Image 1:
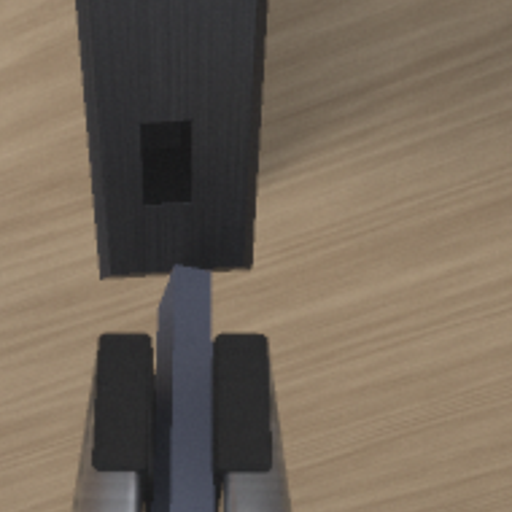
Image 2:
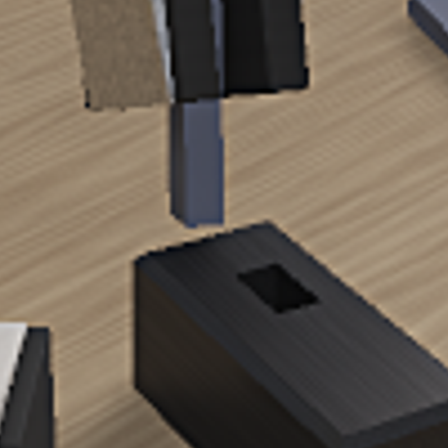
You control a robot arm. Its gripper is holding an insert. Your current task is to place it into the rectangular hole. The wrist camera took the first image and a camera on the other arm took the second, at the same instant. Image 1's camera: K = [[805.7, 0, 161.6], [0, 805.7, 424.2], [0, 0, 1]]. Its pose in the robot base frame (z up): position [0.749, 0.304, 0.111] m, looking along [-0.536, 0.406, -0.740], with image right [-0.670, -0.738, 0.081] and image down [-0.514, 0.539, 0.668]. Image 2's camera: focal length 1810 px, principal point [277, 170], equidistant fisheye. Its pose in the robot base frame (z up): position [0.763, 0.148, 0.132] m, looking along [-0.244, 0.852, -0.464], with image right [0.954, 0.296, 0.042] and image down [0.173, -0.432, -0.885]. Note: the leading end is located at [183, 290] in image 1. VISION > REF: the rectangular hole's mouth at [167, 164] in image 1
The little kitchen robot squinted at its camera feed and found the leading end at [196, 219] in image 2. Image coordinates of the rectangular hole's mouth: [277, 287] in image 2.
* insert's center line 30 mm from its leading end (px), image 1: [181, 494]
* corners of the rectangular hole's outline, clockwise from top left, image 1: [140, 124], [193, 121], [193, 202], [144, 205]
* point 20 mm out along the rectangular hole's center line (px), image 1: [185, 250]
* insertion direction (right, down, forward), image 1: [-0.08, -0.67, 0.74]
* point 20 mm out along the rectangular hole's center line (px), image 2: [284, 137]
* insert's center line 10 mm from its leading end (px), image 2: [194, 140]
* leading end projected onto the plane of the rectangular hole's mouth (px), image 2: [196, 229]
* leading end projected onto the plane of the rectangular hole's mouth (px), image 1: [182, 284]
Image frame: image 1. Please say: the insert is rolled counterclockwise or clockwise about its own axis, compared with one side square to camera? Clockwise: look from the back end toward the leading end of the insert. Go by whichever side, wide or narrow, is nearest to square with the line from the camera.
clockwise
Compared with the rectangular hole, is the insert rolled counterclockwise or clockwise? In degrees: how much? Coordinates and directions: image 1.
clockwise, 15°
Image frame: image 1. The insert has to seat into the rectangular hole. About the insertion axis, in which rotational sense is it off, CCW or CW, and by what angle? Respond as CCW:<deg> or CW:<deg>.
CW:15
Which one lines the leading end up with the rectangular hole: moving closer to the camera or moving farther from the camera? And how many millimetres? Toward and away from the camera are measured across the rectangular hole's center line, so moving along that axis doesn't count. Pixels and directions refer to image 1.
closer, 17 mm
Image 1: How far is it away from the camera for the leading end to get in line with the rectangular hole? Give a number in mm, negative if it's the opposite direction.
-17
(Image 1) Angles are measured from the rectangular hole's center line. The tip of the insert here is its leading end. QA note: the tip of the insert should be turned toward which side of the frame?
Left
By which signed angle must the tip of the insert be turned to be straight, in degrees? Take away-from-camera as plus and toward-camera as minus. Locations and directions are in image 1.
+15°
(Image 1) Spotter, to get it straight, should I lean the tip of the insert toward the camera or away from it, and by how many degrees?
Away from the camera, 15°
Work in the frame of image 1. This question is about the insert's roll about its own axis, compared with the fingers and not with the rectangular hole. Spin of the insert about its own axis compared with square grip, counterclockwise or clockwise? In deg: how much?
clockwise, 15°
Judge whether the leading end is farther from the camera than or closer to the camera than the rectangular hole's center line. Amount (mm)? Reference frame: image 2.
farther, 13 mm
